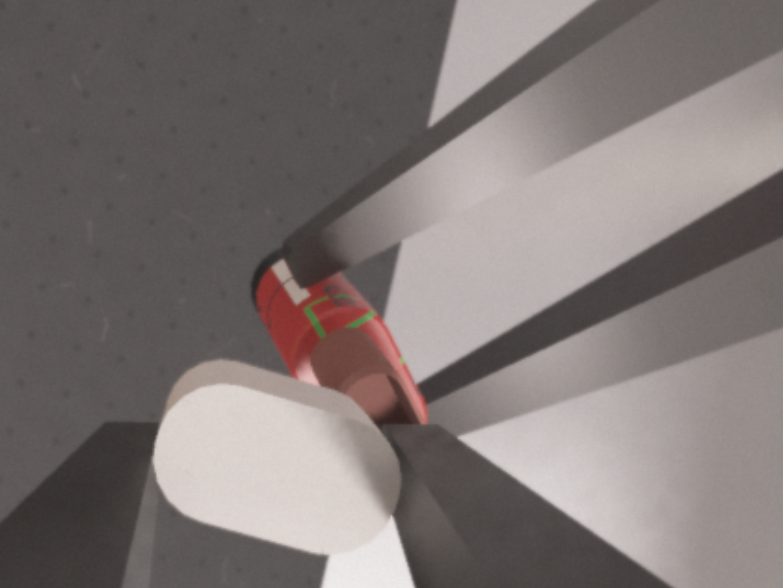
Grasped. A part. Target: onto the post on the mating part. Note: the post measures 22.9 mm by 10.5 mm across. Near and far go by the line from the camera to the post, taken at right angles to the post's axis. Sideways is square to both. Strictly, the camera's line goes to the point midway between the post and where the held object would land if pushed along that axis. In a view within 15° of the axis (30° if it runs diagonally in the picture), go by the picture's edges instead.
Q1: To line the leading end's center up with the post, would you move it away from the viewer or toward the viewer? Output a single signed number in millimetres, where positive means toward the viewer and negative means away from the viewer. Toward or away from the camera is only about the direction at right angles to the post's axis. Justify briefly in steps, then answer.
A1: Leading end at (268, 433), post at (390, 435)
Gap along the axis ≈ 3.2 mm
Pushed straight on, it lands at (264, 424)
Its miss has a component of 70.3 px toward the viewer
Scale that way ≈ 6.31 px/mm
Offset = 70.3 / 6.31 = 11.1 mm
Final answer: -11.1

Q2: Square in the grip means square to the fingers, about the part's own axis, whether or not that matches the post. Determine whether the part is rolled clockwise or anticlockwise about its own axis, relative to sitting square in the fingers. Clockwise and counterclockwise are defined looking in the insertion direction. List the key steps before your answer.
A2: Across its leading end, its midline runs from (166, 404) to (368, 462)
Square in the fingers, that would run from (162, 432) to (373, 434)
So it's rolled about 16° clockwise
Final answer: Clockwise

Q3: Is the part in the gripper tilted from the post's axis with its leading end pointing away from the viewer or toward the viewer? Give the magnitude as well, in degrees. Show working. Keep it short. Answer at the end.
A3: If it were straight, the part would be seen about 25° from end-on
It's seen about 11° from end-on
Its rear end leans 25 - 11 = 14° toward the viewer, so its leading end points away from the viewer
Final answer: Away, 14 degrees

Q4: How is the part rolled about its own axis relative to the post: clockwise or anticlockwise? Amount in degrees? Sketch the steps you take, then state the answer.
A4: Across its leading end, its midline runs from (166, 404) to (368, 462)
Matched to the post, that would run from (215, 341) to (319, 521)
So it's rolled about 44° anticlockwise
Final answer: Anticlockwise, 44 degrees

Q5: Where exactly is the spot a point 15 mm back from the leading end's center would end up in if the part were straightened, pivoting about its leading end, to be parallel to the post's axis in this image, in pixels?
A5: (288, 480)

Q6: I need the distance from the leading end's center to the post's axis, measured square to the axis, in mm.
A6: 18.6 mm
